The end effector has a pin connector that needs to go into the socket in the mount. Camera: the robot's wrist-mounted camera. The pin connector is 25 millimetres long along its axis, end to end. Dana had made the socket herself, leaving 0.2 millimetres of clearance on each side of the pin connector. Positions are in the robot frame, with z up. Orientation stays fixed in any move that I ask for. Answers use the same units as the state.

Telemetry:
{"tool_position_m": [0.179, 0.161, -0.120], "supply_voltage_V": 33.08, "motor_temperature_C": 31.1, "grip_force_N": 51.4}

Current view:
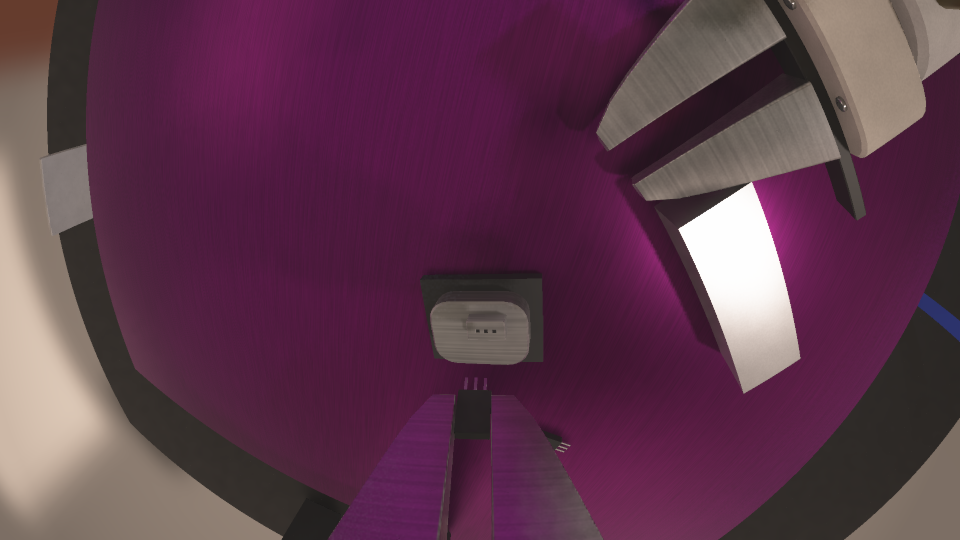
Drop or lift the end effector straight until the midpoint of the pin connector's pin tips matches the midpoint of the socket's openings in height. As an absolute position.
[0.179, 0.161, -0.145]
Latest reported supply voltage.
33.08 V
